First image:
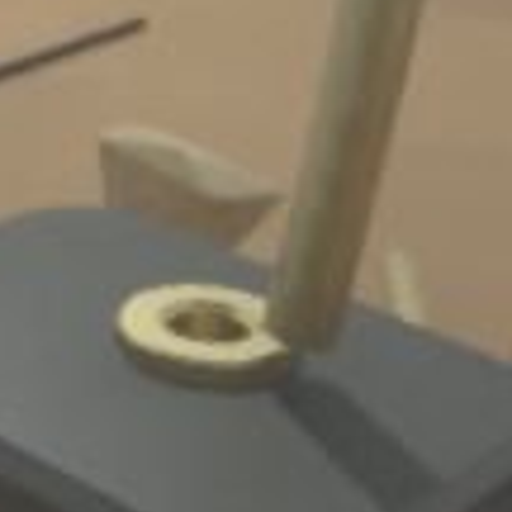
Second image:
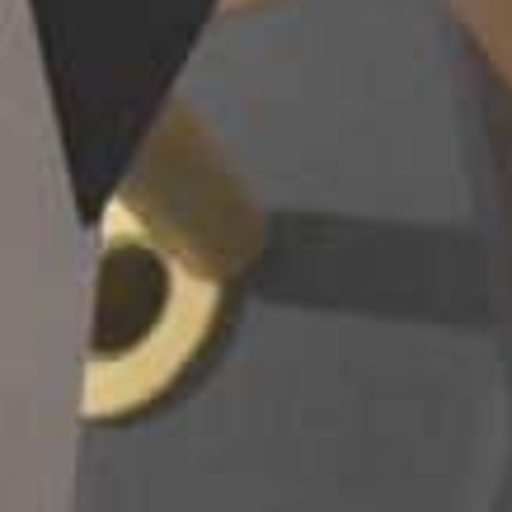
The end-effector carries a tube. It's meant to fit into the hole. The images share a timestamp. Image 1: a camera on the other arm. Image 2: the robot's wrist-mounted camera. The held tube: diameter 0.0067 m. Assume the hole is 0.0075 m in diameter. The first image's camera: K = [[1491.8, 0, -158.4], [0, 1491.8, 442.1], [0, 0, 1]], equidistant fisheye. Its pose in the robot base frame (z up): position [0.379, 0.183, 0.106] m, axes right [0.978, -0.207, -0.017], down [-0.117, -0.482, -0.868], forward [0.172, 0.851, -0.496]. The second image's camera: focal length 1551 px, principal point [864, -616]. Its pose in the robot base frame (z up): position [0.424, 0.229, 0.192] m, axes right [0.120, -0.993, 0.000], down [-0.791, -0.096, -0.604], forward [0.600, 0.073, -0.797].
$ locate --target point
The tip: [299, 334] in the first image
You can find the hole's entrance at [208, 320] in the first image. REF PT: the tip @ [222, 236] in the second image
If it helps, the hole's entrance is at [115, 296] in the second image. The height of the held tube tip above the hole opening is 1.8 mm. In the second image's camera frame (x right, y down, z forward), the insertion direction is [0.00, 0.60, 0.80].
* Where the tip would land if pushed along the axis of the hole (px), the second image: [229, 239]
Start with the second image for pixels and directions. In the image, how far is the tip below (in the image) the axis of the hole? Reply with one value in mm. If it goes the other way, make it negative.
-6.3
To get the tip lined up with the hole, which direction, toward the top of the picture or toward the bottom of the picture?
Down
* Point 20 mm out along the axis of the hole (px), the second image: [3, 256]
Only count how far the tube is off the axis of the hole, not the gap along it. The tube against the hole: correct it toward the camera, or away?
away
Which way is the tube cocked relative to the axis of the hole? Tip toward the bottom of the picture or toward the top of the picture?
Down
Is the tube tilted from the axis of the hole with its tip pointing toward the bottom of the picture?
Yes
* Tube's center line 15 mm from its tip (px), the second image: [169, 173]
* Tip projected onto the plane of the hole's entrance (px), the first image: [296, 352]
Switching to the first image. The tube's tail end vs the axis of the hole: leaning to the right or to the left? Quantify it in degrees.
Right, 7°
